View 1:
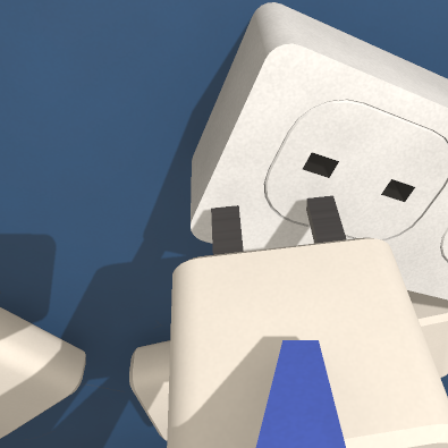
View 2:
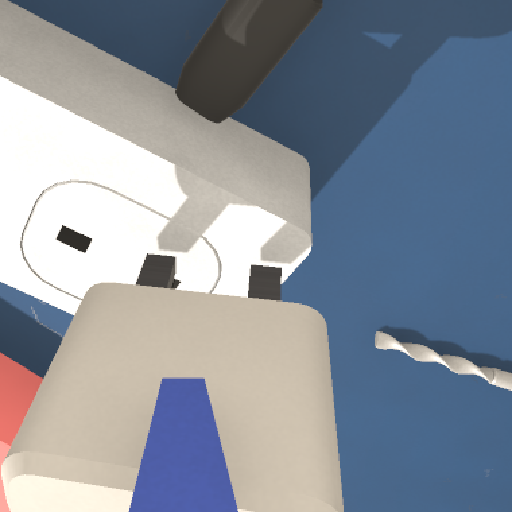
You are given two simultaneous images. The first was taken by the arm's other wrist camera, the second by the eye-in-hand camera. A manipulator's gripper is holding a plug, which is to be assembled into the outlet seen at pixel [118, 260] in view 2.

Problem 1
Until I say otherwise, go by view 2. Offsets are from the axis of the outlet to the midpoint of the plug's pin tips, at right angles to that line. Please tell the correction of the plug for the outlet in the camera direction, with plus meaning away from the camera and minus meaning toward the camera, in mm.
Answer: +8 mm

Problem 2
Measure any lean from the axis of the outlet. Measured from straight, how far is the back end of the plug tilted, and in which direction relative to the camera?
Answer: 7°, toward the camera

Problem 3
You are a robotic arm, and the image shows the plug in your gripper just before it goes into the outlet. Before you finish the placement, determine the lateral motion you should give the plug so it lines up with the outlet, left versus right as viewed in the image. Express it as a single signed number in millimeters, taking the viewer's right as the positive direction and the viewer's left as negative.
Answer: -20 mm

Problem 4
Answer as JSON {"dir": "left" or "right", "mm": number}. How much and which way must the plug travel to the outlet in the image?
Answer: {"dir": "left", "mm": 20}

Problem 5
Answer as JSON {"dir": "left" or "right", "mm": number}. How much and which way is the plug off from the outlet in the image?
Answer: {"dir": "right", "mm": 20}

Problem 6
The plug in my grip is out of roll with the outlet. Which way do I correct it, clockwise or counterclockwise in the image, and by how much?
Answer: Clockwise, by 27°.
